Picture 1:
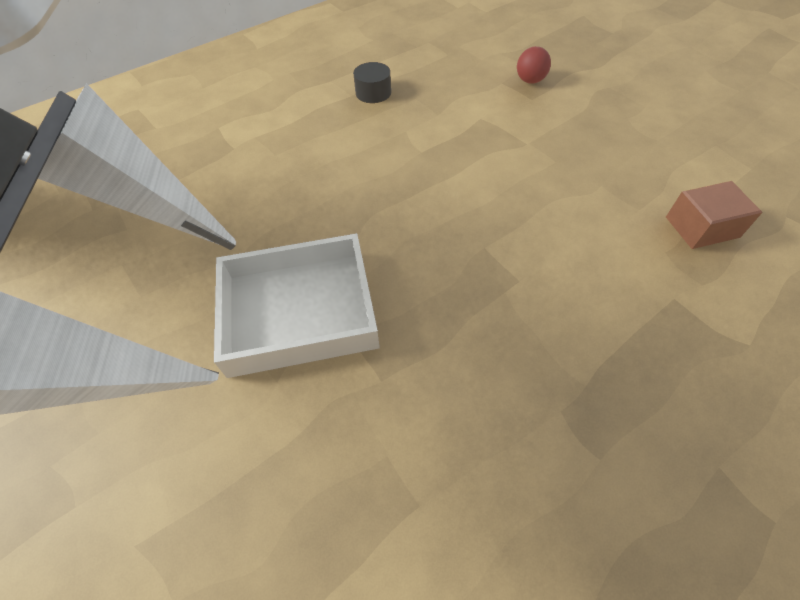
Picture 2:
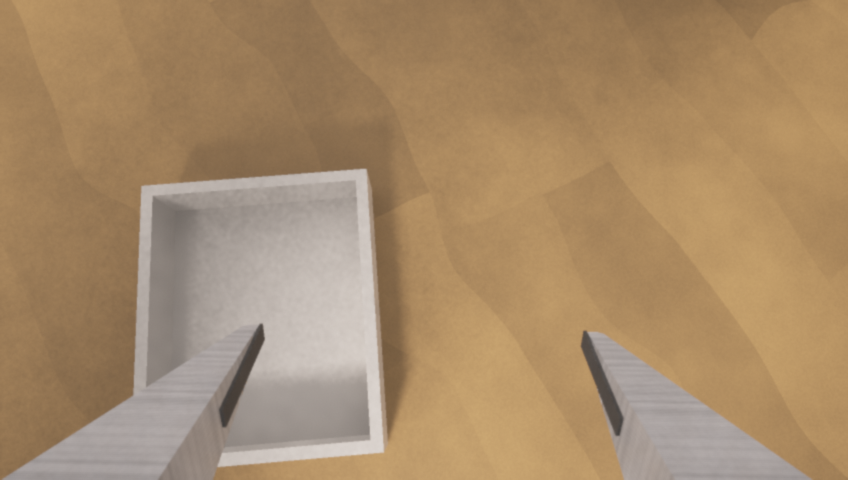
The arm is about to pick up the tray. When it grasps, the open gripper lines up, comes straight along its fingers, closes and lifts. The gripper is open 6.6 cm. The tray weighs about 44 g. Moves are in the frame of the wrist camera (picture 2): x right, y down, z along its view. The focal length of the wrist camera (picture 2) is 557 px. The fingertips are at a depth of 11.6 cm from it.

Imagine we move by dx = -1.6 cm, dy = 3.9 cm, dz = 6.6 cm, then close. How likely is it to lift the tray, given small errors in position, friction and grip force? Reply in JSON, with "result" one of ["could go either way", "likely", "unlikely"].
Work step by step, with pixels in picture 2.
Open fingertips: (273, 416) and (475, 421)
Their height above the table: 2.1 cm
Way in: clear.
The fingers overlap it by 0.2 cm from their tips.
Width at the pads: 0.3 cm
Once gripped, the pads press on it about 5° from head-on.
Weight: about 44 g
Center of mass: (267, 316)
The pads can hold that.
Answer: {"result": "likely"}

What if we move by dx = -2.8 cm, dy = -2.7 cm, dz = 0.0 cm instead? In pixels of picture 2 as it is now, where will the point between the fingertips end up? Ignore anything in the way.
(289, 203)

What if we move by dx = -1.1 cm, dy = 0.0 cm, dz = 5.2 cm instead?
(387, 305)
